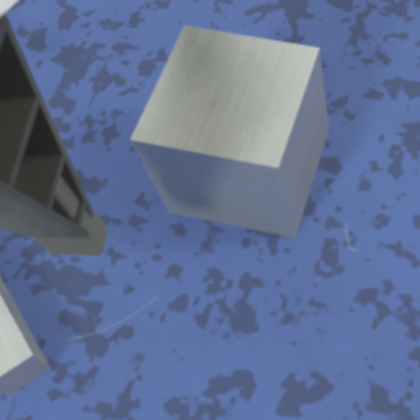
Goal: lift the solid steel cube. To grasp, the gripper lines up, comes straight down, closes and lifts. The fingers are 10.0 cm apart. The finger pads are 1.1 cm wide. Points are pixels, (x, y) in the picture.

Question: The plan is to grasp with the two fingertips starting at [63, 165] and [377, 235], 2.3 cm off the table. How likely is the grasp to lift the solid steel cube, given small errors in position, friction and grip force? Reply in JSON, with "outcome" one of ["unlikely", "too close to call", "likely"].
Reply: {"outcome": "too close to call"}
